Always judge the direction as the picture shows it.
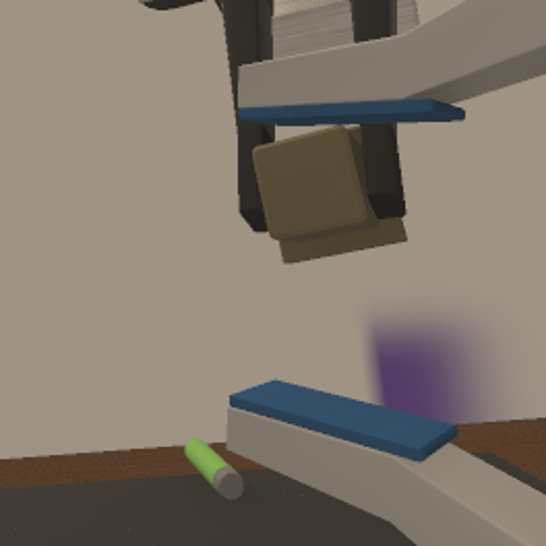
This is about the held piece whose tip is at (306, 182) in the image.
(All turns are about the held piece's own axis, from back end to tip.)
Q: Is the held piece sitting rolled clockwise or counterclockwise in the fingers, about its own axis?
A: Counterclockwise

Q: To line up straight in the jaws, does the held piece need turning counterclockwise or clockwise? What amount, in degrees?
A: Clockwise, 5 deg

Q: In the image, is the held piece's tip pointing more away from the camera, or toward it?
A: Toward
